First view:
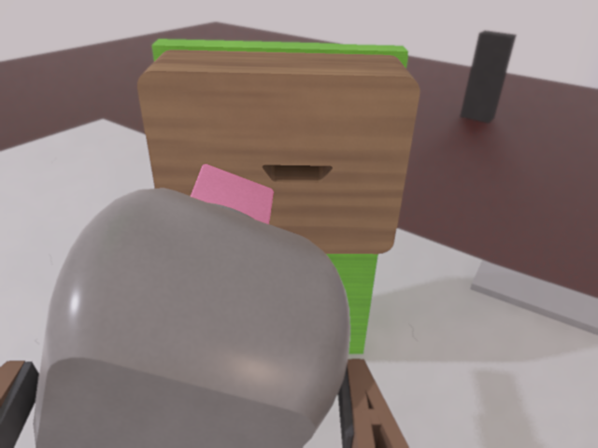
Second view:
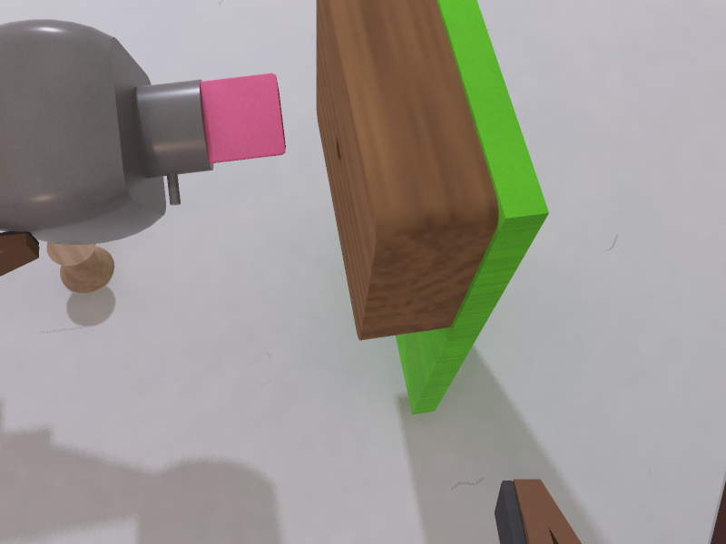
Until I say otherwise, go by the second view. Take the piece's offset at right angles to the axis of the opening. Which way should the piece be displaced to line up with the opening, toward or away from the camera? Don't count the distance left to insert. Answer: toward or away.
toward

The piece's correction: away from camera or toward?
Toward the camera.

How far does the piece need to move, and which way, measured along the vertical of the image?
19 mm toward the bottom

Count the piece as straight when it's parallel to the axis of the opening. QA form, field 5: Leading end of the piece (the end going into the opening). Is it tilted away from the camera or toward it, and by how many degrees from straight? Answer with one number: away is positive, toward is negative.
-6°
